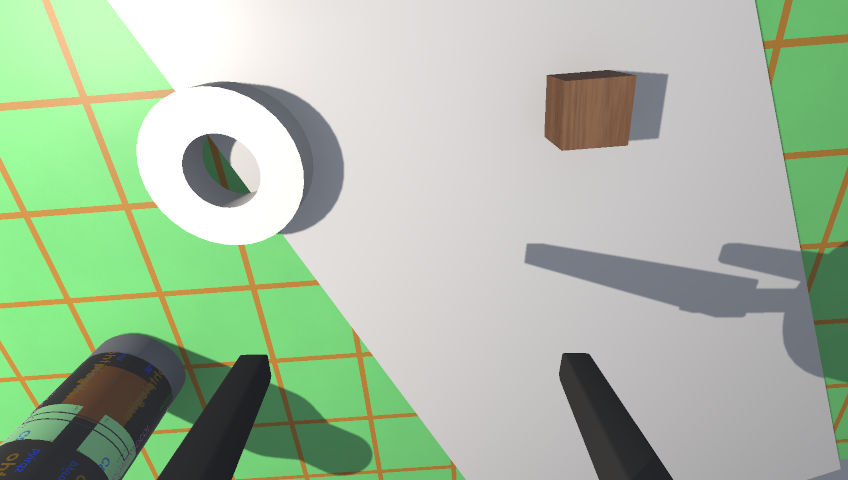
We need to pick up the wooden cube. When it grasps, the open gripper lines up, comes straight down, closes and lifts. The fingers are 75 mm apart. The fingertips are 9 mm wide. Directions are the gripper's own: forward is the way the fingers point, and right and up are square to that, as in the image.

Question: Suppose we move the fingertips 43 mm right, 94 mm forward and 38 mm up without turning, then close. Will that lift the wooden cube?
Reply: No.
